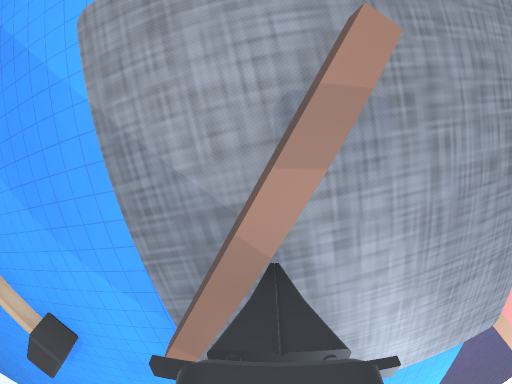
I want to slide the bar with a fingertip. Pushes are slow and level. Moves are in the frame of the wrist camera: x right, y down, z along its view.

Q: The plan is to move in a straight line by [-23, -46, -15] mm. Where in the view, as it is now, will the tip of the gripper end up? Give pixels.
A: [233, 199]

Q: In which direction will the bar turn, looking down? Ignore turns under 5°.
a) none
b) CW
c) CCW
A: a
